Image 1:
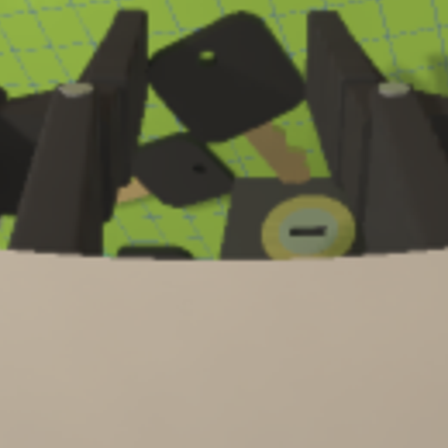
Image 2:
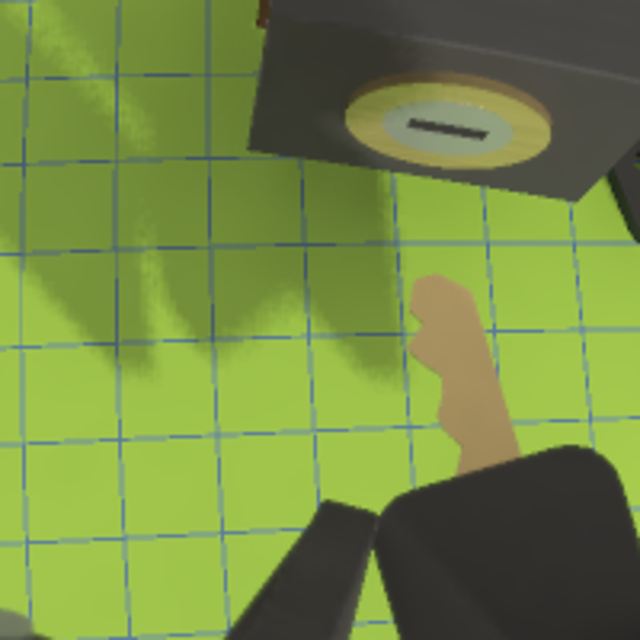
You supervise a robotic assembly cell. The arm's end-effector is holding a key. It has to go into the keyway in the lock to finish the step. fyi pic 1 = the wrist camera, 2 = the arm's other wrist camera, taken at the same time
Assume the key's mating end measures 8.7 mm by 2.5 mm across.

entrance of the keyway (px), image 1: (308,231)
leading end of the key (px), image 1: (304,177)
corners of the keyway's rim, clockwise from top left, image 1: (290,226), (326,226), (325,235), (289,235)
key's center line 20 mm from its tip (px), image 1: (263,126)
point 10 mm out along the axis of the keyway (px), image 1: (304,207)
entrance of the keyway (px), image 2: (447,129)
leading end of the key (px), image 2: (426,278)
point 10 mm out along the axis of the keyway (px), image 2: (439,212)
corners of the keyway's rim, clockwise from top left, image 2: (410,117), (489,131), (483,140), (406,127)
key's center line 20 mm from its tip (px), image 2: (477,451)
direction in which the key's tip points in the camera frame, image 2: [-0.29, -0.95, 0.09]
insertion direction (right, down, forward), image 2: [0.08, -0.98, 0.16]
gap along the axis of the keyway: 16 mm
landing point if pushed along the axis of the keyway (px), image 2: (439,142)
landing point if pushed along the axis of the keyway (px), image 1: (309,217)
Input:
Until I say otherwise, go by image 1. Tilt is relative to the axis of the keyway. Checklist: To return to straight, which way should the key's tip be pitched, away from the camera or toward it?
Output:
The tip should be pitched 3° away from the camera.
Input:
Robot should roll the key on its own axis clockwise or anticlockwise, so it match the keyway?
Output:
clockwise
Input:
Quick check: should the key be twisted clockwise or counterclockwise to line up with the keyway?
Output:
clockwise
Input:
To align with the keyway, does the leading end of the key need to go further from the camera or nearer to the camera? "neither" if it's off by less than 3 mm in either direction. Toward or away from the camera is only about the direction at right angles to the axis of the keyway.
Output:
nearer
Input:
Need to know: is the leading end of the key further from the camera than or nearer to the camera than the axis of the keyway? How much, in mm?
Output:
4 mm further
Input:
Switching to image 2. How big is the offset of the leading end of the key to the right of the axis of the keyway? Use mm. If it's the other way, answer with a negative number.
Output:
-1
